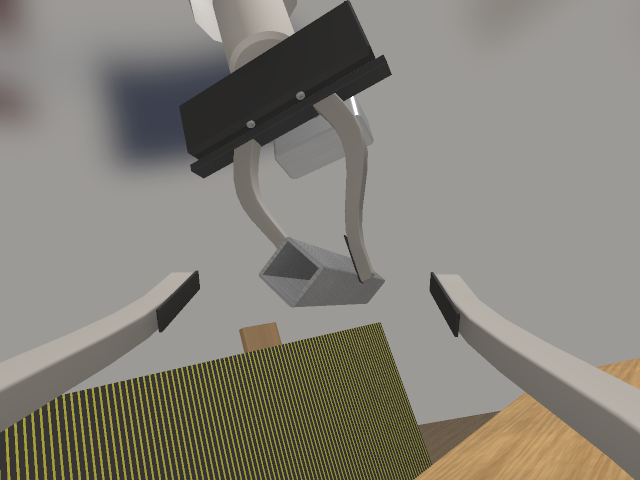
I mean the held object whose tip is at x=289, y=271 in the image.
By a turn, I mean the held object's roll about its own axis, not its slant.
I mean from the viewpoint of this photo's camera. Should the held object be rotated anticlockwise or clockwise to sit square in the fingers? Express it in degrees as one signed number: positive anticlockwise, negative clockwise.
-30

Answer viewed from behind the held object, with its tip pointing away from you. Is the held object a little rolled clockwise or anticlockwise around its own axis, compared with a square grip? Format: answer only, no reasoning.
Clockwise
